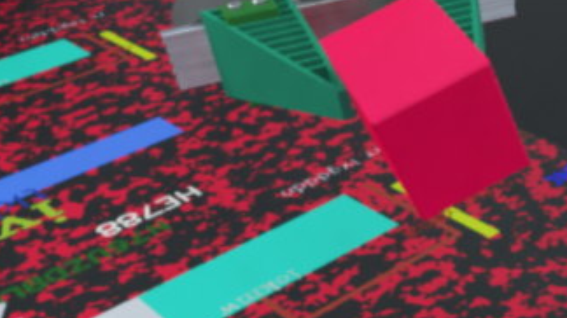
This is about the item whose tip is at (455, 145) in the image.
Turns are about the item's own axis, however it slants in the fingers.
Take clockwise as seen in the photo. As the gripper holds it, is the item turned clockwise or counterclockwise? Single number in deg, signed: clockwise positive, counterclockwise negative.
-15
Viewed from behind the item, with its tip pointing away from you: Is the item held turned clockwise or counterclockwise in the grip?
Clockwise
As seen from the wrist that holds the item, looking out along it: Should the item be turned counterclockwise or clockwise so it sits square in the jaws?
Counterclockwise
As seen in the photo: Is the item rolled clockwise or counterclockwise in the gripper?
Counterclockwise
